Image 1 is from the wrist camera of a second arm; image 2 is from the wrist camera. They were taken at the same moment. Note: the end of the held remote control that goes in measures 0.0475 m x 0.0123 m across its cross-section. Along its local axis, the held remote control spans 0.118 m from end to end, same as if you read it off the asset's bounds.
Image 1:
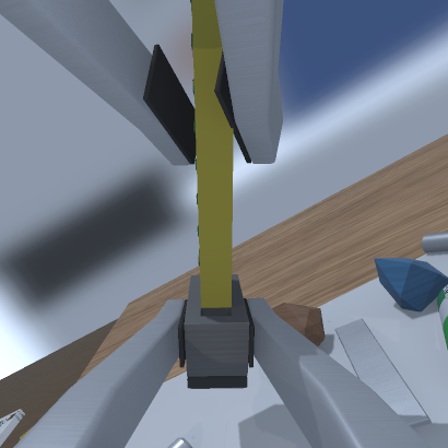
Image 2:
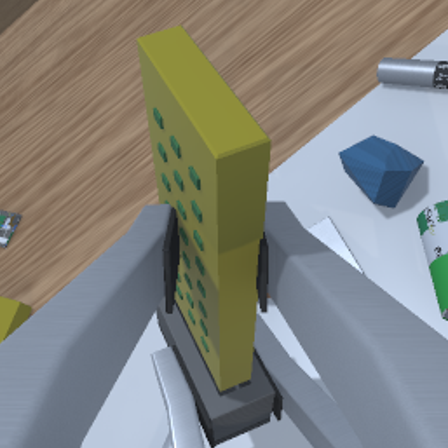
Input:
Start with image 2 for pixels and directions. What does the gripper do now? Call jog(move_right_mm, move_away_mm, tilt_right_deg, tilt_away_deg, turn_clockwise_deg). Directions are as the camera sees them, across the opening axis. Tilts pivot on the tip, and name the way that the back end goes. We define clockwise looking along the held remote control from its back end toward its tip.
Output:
jog(0.0, 0.0, 0, 0, 0)
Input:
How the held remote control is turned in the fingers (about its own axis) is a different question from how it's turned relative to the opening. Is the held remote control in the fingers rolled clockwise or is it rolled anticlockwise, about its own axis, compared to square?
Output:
anticlockwise
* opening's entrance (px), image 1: [215, 294]
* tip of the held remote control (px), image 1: [215, 288]
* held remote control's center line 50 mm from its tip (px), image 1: [213, 171]
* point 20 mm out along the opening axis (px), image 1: [214, 252]
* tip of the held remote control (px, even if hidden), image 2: [208, 333]
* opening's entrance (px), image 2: [209, 337]
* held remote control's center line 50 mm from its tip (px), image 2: [205, 258]
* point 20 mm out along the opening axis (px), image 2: [208, 311]
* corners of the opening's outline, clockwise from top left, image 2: [171, 295], [199, 285], [251, 383], [219, 397]
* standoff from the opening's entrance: 3.2 mm
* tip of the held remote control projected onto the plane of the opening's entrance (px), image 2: [209, 337]
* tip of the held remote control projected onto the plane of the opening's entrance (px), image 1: [215, 294]
